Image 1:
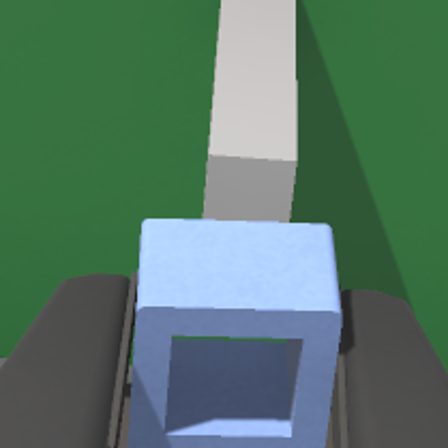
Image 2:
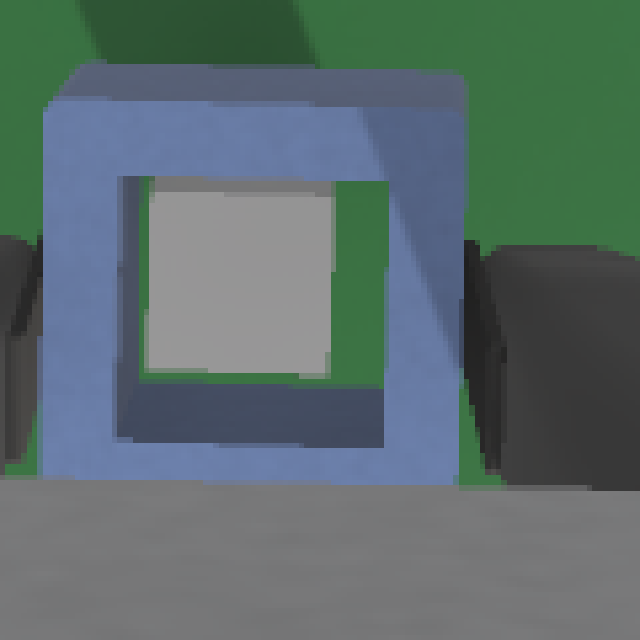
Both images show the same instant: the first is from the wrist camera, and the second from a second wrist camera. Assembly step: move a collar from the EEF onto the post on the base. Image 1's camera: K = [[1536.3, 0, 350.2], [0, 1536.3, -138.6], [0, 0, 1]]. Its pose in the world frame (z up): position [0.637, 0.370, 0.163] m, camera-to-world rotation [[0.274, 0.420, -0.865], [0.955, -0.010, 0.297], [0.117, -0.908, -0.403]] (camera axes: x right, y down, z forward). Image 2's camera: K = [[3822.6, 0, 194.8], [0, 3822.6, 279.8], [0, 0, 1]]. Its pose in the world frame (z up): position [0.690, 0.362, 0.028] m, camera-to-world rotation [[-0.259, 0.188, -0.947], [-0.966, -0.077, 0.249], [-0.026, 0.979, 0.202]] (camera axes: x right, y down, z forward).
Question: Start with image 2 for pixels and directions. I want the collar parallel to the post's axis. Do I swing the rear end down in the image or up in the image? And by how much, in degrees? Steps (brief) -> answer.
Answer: Leading end at x=265, y=260
10 mm back along its center line: x=253, y=302
If it were straight, that would be at x=264, y=305
The difference has a component of 3.6 px up in the image
At about 22.45 px/mm, that's 3.6 / 22.45 = 0.2 mm
Its rear end leans asin(0.2 / 10) = 1° that way, so its leading end points down in the image
So: 1 degree down
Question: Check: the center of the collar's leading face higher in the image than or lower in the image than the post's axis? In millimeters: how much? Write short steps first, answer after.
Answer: Leading end at x=265, y=260, post at x=240, y=283
Gap along the axis ≈ 11.4 mm
Pushed straight on, it lands at x=265, y=215
Its miss has a component of 68.8 px up in the image
Scale that way ≈ 19.96 px/mm
Offset = 68.8 / 19.96 = 3.4 mm
So: 3.4 mm higher
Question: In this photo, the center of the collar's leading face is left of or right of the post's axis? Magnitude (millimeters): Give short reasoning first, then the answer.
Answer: Leading end at x=265, y=260, post at x=240, y=283
Gap along the axis ≈ 11.4 mm
Pushed straight on, it lands at x=265, y=215
Its miss has a component of 25.5 px right
Scale that way ≈ 20.34 px/mm
Offset = 25.5 / 20.34 = 1.3 mm
So: 1.3 mm right
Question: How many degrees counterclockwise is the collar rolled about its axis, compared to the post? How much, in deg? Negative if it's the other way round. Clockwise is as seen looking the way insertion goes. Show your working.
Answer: Across its leading end, its midline runs from x=69, y=255 to x=462, y=266
Matched to the post, that would run from x=69, y=253 to x=461, y=268
So it's rolled about 1° counterclockwise
So: 1
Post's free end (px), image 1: x=249, y=194
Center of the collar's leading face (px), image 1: x=231, y=294
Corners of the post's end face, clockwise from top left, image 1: x=208, y=154, x=297, y=161, x=288, y=232, x=202, y=226
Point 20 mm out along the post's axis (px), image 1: x=243, y=327
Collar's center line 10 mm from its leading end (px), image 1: x=232, y=368
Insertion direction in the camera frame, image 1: [-0.04, -0.41, 0.91]
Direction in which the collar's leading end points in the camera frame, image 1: [-0.08, -0.43, 0.90]
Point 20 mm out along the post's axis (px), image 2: x=236, y=375
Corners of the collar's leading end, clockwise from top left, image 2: x=71, y=60, x=467, y=71, x=456, y=458, x=67, y=445
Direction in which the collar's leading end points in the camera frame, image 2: [0.07, -0.19, 0.98]
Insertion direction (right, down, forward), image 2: [0.02, -0.20, 0.98]
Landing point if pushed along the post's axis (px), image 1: x=234, y=220
